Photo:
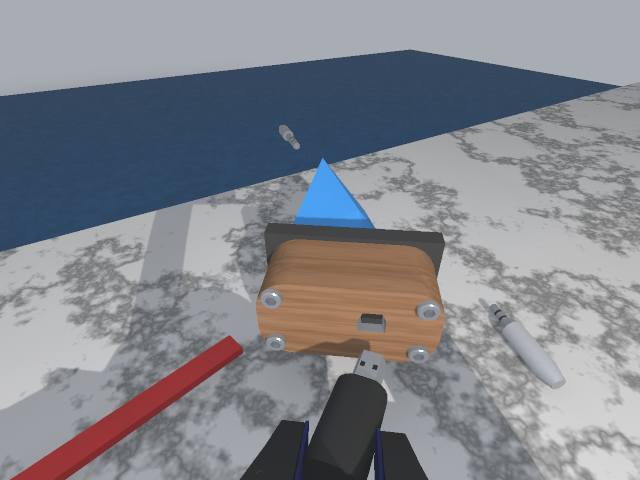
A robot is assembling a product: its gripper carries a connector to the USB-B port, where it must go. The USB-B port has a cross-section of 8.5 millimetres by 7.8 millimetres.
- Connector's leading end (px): (372, 361)
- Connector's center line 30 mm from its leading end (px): (340, 452)
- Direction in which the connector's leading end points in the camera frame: [0.36, -0.39, 0.85]
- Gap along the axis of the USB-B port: 8.9 mm
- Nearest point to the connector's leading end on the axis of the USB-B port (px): (372, 347)
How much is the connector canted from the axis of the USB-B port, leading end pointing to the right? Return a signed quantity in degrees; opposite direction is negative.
14
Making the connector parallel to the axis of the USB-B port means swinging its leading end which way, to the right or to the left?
Left
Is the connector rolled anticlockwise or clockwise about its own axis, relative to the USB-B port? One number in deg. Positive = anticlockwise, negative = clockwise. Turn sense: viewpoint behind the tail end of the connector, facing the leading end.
0
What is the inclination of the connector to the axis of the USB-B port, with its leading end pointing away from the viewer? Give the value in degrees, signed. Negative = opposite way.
11
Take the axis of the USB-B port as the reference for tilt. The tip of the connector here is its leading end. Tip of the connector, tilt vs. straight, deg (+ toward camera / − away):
-11°
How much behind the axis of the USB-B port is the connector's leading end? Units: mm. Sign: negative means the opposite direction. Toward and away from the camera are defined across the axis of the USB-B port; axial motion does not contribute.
6.4
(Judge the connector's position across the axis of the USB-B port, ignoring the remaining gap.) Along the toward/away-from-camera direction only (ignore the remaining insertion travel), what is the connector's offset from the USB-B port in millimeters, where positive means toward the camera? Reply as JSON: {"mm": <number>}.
{"mm": -6.4}
